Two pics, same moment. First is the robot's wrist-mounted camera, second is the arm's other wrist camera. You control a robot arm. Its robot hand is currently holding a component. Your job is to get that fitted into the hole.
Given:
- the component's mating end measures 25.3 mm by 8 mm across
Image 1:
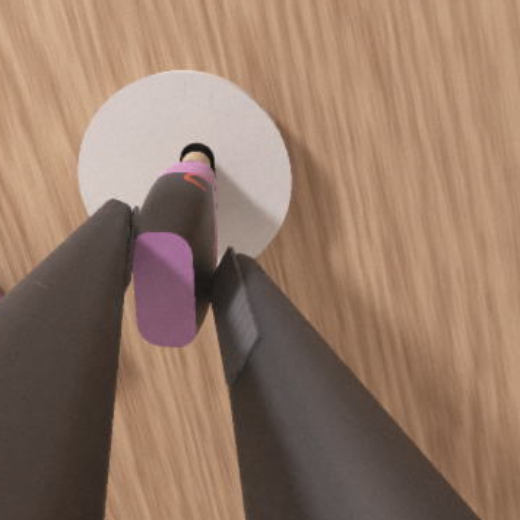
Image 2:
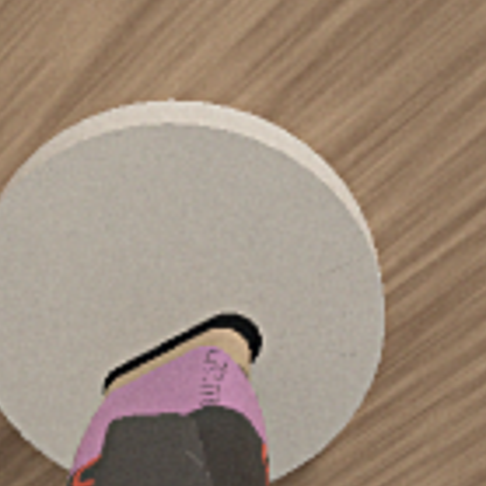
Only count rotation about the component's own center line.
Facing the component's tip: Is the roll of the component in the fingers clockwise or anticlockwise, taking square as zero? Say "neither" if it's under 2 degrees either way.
Clockwise
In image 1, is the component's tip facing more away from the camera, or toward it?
Away
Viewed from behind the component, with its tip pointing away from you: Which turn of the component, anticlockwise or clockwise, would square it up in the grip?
Clockwise
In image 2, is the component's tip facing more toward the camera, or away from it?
Away
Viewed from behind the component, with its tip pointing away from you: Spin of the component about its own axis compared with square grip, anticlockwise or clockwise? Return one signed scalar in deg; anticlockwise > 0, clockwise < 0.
29
